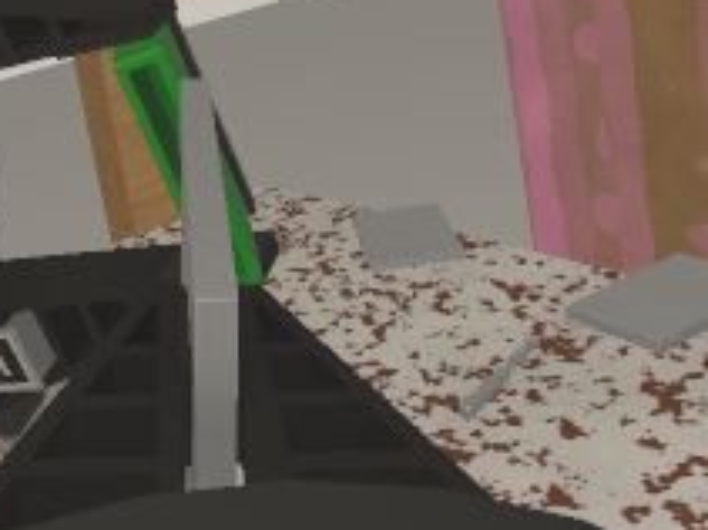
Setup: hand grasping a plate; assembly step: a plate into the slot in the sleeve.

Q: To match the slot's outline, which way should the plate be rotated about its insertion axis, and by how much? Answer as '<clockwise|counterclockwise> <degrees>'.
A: counterclockwise 22
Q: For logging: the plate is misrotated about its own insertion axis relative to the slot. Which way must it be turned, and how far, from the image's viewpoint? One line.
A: counterclockwise 22 degrees
